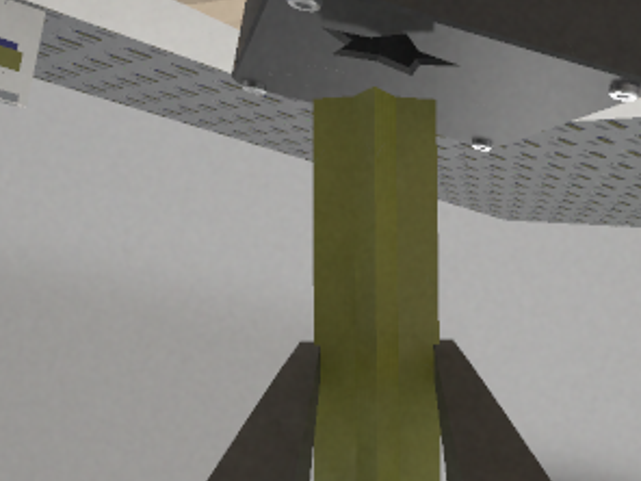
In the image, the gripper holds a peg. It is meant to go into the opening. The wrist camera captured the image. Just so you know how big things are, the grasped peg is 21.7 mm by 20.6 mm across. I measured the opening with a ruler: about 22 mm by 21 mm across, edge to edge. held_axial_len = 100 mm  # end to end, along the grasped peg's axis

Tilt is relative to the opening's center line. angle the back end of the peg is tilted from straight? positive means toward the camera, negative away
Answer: +3°

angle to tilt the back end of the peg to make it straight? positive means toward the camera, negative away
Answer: -3°

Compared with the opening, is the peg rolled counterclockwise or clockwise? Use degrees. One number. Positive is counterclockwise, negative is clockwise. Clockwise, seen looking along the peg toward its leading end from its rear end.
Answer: 15

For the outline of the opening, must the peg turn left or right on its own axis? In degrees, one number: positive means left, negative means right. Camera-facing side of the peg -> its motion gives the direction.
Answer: -15
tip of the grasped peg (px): (374, 104)
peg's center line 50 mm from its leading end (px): (377, 384)
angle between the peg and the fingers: 67°
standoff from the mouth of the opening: 9.3 mm
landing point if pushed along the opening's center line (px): (384, 53)
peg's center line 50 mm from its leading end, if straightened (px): (324, 379)
